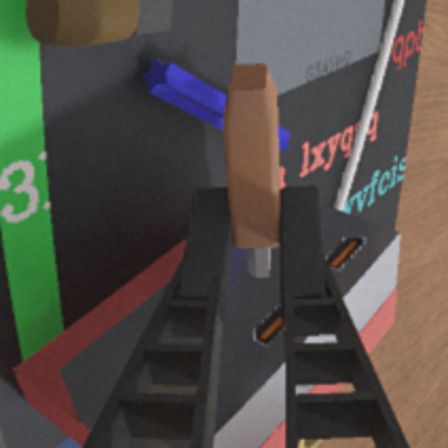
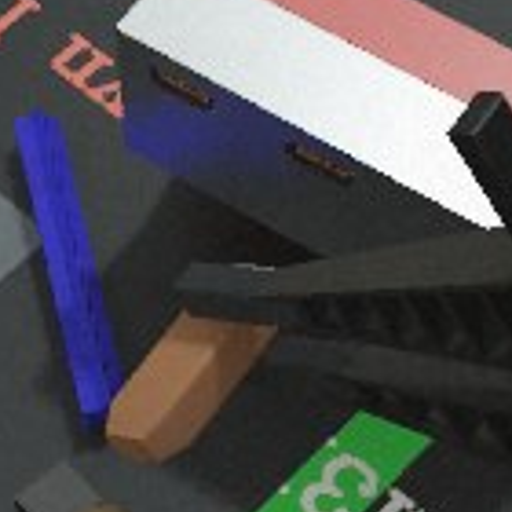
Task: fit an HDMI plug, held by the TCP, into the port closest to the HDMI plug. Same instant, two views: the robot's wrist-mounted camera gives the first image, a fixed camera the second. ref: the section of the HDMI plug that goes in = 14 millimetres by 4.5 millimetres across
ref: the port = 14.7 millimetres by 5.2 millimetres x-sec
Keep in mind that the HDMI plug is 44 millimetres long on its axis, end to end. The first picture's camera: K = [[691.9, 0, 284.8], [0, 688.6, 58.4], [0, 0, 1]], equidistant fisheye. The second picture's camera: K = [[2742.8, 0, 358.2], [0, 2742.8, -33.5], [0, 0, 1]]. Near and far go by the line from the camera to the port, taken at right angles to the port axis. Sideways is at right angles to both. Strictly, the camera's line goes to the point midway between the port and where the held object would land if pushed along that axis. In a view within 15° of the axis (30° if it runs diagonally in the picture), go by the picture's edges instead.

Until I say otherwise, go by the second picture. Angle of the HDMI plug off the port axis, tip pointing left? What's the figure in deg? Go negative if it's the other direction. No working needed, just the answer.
0
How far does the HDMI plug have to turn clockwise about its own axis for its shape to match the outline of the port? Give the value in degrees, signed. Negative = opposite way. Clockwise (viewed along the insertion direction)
35
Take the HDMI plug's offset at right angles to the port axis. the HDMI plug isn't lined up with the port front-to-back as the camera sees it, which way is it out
forward, toward the camera
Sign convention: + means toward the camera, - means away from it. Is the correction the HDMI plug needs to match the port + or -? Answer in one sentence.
The correction is -.
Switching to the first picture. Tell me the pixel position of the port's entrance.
[275, 322]
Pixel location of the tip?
[259, 256]
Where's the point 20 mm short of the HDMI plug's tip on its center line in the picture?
[255, 181]
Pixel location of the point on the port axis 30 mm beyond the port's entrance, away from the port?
[271, 228]
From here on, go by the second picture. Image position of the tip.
[267, 274]
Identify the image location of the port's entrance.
[319, 165]
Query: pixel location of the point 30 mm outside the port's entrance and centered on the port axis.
[231, 277]
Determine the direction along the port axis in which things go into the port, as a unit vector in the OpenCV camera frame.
[0.54, -0.65, 0.53]
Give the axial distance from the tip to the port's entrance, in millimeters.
26.2
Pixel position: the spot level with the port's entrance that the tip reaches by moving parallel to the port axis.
[343, 176]
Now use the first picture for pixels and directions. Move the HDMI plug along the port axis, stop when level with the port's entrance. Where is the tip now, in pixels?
[264, 337]
